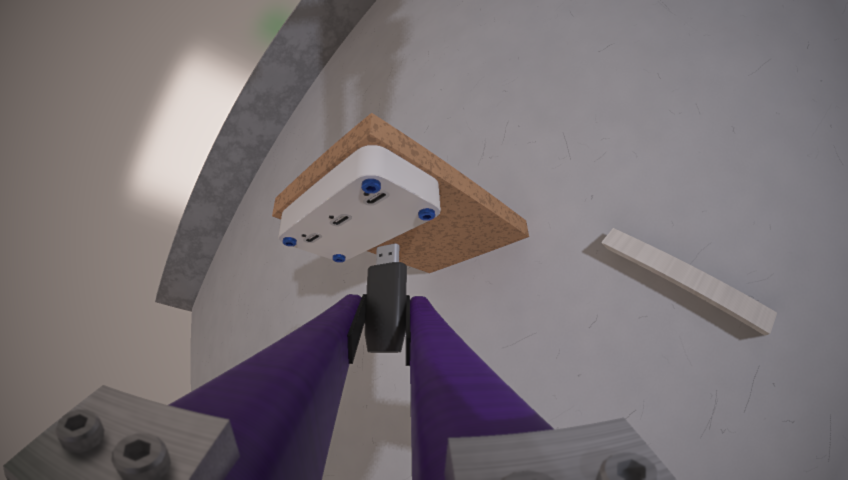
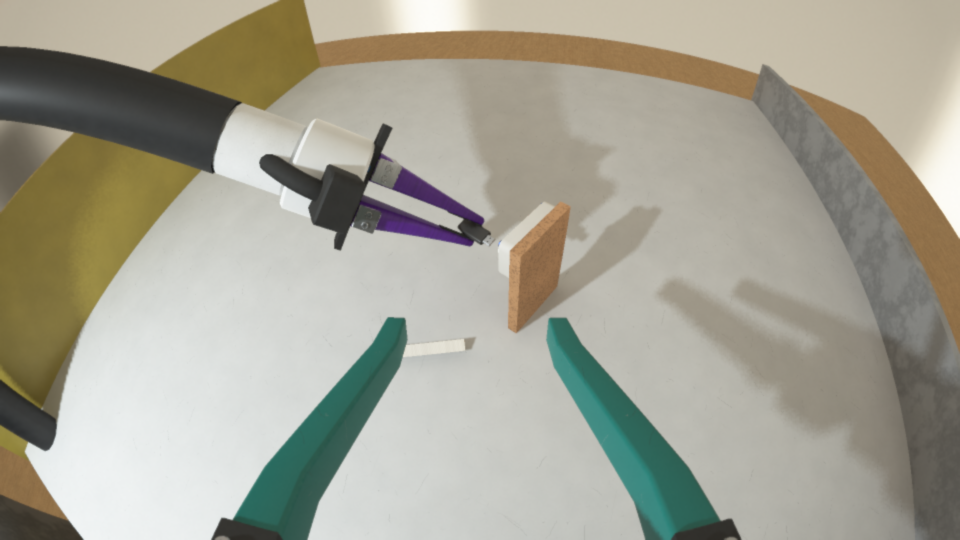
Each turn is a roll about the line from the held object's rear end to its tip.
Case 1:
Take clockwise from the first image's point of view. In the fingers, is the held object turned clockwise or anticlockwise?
Anticlockwise
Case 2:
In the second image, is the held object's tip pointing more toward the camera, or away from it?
Toward
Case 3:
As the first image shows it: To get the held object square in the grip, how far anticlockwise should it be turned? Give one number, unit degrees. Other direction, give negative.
-29
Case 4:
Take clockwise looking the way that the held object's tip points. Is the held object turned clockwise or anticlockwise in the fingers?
Anticlockwise
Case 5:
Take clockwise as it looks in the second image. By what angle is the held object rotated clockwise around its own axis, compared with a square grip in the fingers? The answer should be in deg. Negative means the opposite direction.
29
